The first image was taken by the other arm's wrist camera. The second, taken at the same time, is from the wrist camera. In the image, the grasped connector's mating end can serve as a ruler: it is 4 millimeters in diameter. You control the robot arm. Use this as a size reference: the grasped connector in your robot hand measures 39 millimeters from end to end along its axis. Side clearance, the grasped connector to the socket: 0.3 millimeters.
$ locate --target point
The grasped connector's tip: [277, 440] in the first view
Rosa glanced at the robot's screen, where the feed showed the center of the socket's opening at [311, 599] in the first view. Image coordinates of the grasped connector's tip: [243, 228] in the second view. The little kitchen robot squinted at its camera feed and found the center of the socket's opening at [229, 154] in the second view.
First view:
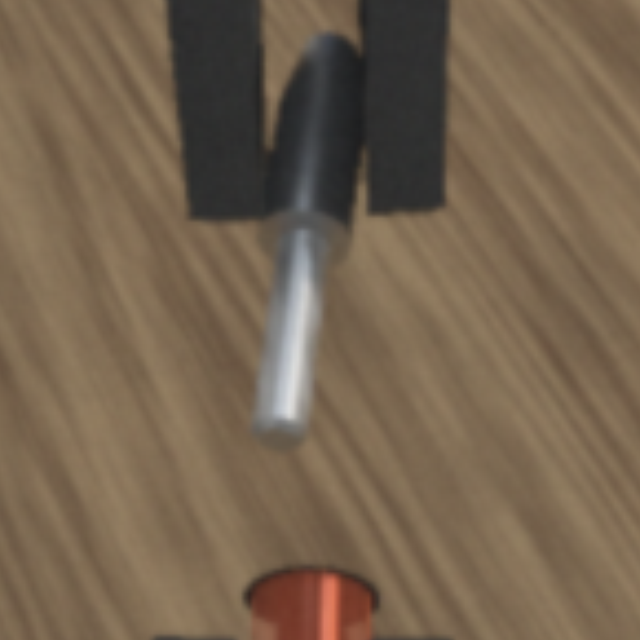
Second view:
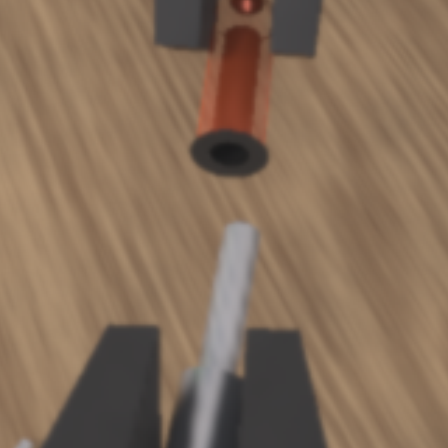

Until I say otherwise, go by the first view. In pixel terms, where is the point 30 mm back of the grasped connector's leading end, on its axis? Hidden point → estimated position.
[319, 127]
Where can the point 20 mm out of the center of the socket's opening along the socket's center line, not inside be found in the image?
[318, 355]
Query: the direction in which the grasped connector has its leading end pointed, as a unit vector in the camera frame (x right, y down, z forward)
[-0.07, 0.81, -0.58]
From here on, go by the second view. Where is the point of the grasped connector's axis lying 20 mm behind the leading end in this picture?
[211, 401]
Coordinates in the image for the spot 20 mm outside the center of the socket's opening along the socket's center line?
[211, 309]
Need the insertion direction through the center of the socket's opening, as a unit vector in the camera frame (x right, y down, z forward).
[0.08, -0.80, 0.59]
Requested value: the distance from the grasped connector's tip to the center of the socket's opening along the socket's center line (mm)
11.2 mm
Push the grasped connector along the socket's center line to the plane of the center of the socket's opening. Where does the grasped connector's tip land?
[251, 144]
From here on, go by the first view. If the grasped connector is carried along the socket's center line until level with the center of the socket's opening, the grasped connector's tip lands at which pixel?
[271, 584]
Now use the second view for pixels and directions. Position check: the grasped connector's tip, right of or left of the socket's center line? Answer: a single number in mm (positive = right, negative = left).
2.4
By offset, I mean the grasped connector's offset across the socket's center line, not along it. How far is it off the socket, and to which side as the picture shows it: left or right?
2.4 mm to the right
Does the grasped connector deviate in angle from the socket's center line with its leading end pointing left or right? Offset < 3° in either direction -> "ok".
right
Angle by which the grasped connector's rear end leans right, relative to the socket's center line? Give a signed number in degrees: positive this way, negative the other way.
-4
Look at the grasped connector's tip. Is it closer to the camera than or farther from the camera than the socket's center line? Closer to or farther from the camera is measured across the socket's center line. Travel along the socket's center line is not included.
closer
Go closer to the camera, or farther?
Farther.
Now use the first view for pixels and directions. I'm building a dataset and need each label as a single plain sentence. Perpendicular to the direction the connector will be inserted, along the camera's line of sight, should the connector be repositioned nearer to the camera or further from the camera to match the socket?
It should be repositioned further from the camera.
